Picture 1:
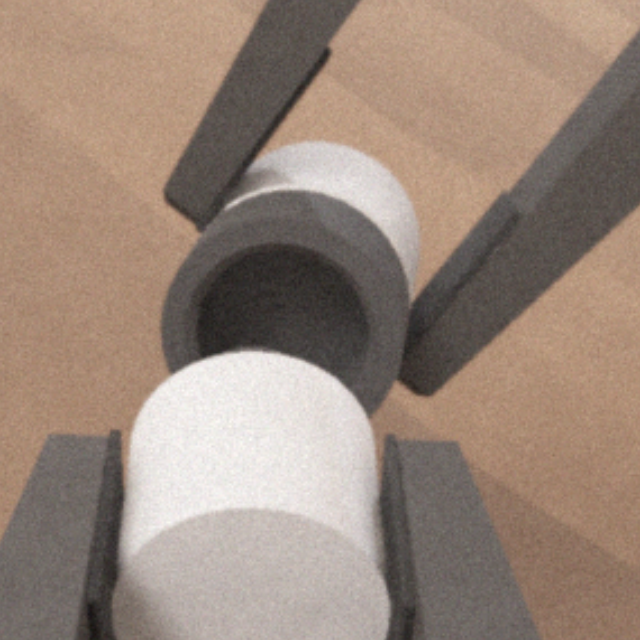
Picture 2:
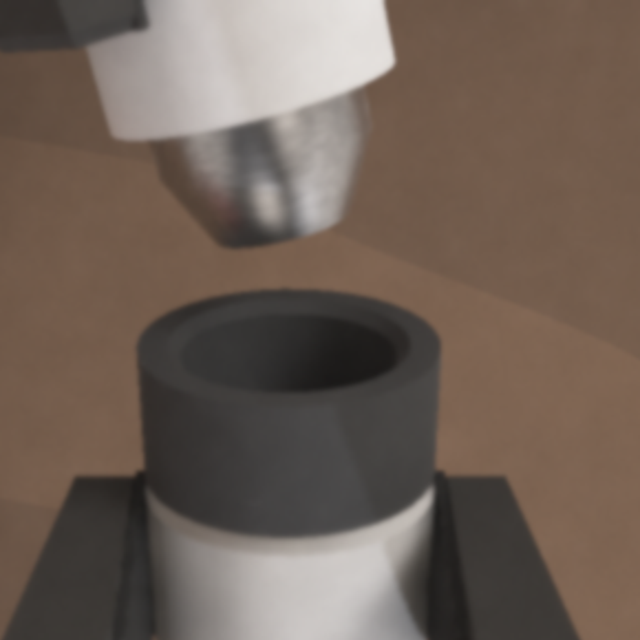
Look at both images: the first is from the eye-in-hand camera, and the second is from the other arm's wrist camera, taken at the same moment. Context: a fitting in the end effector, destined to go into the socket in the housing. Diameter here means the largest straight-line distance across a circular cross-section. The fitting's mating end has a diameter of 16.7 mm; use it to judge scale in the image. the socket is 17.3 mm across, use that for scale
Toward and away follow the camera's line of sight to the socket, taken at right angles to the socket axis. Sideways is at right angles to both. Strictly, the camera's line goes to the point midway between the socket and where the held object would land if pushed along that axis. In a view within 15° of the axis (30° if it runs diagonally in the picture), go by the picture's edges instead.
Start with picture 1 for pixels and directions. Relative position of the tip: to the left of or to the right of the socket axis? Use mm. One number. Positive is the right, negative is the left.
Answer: -0.4
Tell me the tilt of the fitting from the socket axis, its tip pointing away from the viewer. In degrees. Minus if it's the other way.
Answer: -8
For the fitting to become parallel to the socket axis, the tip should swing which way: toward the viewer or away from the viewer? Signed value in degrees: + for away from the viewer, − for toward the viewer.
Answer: 8
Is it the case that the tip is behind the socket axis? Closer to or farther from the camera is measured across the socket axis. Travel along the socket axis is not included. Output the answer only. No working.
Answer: yes
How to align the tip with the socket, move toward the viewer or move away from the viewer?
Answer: toward
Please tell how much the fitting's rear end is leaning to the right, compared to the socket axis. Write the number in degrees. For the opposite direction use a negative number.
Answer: 11
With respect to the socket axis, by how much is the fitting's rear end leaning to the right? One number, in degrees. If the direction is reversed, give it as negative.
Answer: 11
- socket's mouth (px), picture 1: (280, 338)
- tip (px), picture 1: (253, 395)
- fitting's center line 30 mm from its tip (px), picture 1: (250, 604)
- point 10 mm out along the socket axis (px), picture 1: (266, 375)
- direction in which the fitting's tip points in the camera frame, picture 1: [0.01, -0.64, 0.77]
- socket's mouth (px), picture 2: (288, 342)
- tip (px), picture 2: (282, 224)
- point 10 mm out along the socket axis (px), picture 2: (288, 218)
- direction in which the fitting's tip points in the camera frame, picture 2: [0.23, 0.86, 0.46]
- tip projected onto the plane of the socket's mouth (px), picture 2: (283, 328)
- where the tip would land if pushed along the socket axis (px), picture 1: (266, 363)
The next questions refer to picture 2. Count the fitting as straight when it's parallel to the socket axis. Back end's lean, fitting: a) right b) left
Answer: b
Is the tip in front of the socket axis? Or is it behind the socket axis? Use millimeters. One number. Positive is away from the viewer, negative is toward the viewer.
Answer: 3.0
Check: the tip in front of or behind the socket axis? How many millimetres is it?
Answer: behind, 3.0 mm
